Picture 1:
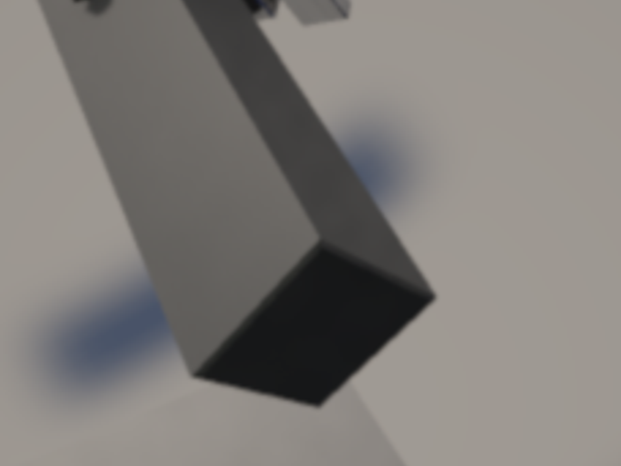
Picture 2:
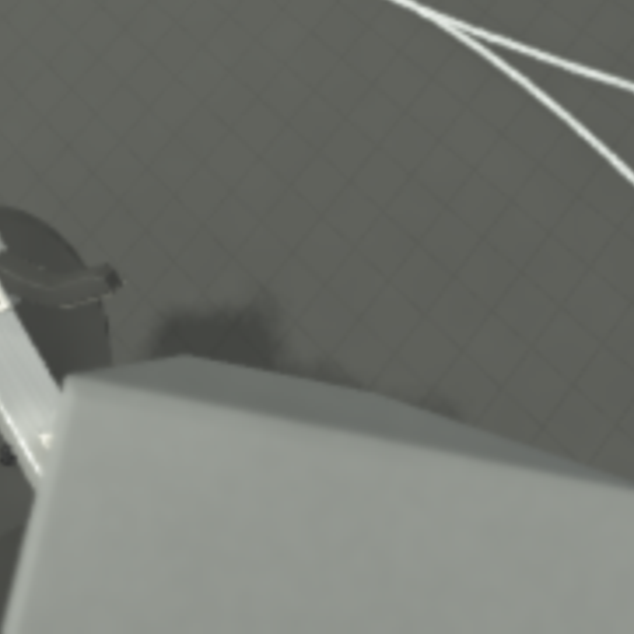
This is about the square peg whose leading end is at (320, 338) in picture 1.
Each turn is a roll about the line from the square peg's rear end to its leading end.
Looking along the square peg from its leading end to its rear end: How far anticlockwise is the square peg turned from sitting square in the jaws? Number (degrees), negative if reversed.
10
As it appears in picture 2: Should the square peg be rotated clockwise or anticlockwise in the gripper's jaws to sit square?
anticlockwise
